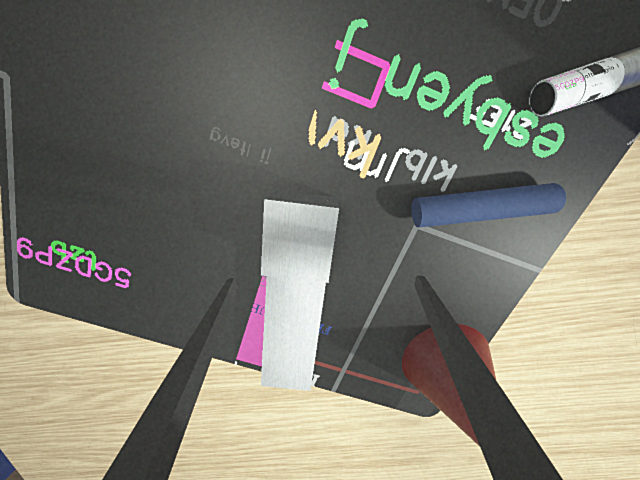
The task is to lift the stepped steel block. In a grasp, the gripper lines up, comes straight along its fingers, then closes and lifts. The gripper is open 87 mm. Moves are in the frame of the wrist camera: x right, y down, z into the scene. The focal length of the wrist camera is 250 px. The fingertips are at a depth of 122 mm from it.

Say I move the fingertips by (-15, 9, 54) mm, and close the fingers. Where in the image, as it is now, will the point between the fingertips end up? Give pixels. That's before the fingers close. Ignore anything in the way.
(302, 280)

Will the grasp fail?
No.

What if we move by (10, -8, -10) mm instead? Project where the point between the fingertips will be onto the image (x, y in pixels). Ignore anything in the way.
(348, 266)

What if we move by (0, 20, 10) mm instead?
(324, 316)
